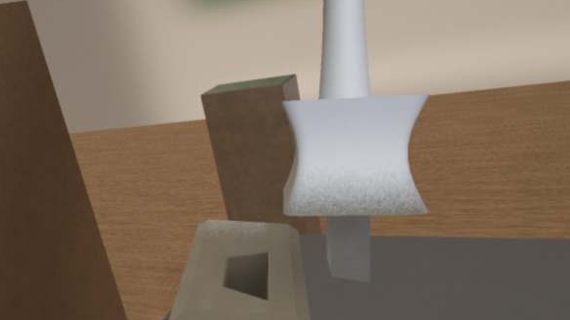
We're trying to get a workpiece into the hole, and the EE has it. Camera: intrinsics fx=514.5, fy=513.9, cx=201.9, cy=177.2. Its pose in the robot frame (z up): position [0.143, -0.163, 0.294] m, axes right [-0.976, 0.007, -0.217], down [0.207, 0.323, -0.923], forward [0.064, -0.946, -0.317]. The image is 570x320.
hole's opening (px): (247, 271)
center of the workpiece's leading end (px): (346, 268)
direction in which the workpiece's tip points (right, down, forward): [0.05, 0.99, 0.14]
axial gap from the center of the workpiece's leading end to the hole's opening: 1.1 mm
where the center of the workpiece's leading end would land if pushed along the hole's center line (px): (345, 274)
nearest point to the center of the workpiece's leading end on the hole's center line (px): (247, 265)
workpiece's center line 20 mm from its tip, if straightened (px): (359, 145)

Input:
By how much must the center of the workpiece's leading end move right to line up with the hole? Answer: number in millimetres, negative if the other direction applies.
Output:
-15.2

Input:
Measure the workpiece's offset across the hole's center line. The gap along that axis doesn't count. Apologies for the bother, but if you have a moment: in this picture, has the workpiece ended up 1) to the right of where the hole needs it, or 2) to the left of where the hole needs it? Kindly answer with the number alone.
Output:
1

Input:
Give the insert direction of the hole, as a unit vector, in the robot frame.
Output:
[0.22, 0.00, -0.97]

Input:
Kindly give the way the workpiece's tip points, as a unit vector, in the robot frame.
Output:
[0.17, 0.19, -0.97]

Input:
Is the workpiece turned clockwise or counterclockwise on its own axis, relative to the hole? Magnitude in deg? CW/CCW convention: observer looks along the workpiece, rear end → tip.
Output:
2° clockwise

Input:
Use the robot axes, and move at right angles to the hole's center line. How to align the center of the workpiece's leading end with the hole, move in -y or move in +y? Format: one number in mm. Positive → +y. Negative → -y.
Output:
-0.7

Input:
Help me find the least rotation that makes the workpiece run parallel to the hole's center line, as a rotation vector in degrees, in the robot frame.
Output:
[-11, -3, -2]

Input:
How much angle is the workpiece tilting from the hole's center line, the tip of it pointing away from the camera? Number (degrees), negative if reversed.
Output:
-10

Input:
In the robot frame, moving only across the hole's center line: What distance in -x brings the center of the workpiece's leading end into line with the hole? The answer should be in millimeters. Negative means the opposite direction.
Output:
-15.0
